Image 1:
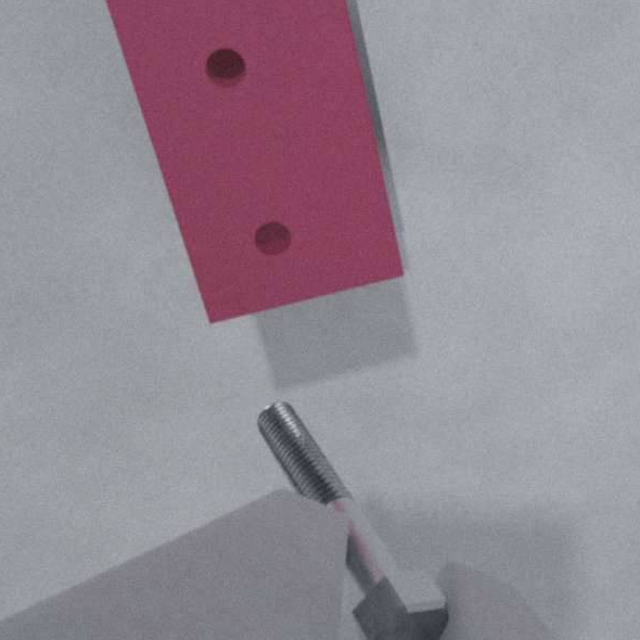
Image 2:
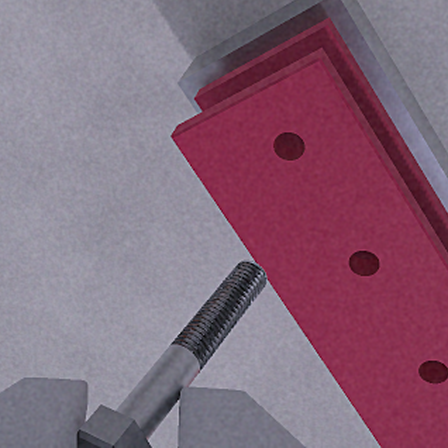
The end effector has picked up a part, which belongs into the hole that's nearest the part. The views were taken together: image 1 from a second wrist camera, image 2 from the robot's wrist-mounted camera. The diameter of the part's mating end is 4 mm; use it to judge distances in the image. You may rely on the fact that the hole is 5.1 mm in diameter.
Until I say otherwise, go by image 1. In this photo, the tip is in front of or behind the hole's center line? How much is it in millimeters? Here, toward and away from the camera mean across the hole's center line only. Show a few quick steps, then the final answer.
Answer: Image 1: tip at (275, 417), hole at (272, 238)
Image 2: tip at (252, 273), hole at (289, 146)
Let g be the gap along the axis, d the offset away from image 1's camera, and s the offset to the right in image 1
s ≈ -1.2 mm
In image 1 it looks 17.6 mm out along the axis: 0.39 g + 0.92 d + 0.01 s = 17.6
In image 2 it looks 15.1 mm out along the axis: 0.44 g - 0.75 d + 0.5 s = 15.1
Solving: g = 39.7 mm, d = 2.3 mm
=> behind, 2.3 mm
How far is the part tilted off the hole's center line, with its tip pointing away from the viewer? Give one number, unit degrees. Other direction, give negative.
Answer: -3
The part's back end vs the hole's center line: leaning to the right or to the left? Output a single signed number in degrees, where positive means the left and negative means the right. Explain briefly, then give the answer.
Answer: Tip at (275, 417)
20 mm back along its center line: (361, 555)
If it were straight, that would be at (284, 565)
The difference has a component of 78.3 px to the right
At about 12.77 px/mm, that's 78.3 / 12.77 = 6.1 mm
Its back end leans asin(6.1 / 20) = 18° that way, so its tip points to the left
=> -18
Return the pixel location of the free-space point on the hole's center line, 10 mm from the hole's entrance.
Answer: (275, 269)
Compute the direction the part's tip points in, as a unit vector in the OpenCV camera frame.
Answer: [-0.48, -0.38, 0.79]
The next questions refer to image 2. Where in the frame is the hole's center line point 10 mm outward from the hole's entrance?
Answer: (281, 174)
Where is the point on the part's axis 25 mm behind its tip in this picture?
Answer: (126, 431)
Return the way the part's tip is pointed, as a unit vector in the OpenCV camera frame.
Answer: [0.54, -0.41, 0.73]
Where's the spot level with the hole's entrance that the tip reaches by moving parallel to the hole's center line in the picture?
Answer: (290, 132)
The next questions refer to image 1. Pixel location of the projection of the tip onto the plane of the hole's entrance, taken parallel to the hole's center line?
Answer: (265, 254)
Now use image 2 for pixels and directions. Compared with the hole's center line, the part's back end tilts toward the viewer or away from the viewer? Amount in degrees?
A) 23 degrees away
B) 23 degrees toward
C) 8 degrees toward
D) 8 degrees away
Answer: D
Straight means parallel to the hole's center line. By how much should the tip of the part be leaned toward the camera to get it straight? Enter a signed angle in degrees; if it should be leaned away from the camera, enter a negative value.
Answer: -8°
